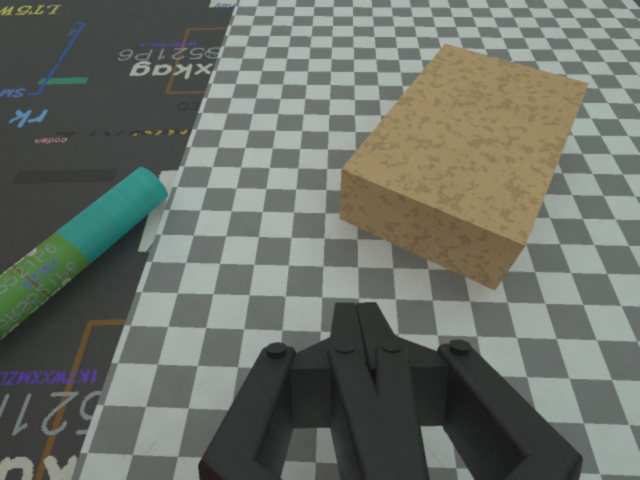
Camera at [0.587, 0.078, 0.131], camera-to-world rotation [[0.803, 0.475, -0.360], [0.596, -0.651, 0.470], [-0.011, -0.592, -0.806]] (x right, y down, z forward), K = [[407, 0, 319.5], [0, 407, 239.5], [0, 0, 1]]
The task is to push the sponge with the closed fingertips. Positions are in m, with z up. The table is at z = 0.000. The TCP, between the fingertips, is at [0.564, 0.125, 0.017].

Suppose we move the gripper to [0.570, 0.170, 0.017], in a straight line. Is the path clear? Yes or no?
No

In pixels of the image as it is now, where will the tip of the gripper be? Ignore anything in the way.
[441, 237]

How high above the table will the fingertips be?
0.017 m
